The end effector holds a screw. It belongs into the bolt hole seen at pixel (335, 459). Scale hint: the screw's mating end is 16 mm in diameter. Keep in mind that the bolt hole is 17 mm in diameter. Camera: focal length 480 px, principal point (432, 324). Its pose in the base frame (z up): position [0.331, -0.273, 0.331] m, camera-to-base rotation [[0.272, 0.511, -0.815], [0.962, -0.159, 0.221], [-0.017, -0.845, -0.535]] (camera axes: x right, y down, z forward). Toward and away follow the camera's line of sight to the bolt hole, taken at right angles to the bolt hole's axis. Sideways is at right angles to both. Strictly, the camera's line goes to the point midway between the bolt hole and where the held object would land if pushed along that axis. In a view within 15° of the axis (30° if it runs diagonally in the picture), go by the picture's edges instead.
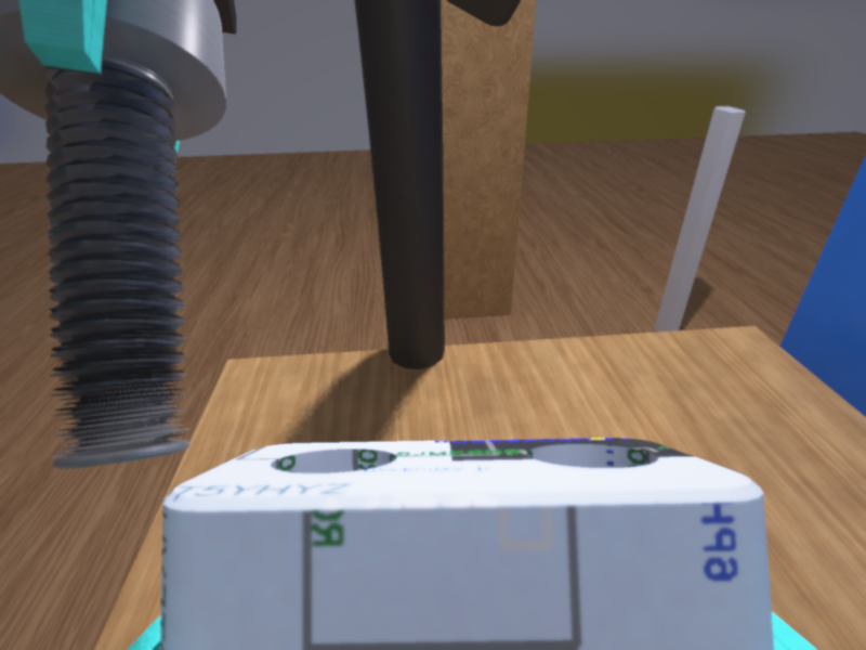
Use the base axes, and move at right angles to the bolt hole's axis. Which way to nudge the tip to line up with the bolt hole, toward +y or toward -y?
+y

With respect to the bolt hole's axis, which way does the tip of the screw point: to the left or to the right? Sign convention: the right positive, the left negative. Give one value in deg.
4

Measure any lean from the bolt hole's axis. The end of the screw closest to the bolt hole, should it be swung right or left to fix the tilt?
It should be swung left.

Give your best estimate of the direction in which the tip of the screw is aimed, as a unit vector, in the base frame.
[0.64, -0.08, -0.77]

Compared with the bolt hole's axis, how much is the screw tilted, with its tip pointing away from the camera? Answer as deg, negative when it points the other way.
-5

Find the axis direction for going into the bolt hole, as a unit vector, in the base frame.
[0.58, -0.16, -0.80]
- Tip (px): (125, 458)
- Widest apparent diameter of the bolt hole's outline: 127 px
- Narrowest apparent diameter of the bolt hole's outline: 24 px
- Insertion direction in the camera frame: [0.02, 1.00, -0.08]
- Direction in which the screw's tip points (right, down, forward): [0.11, 0.99, -0.13]
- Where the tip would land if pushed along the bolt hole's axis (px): (125, 466)
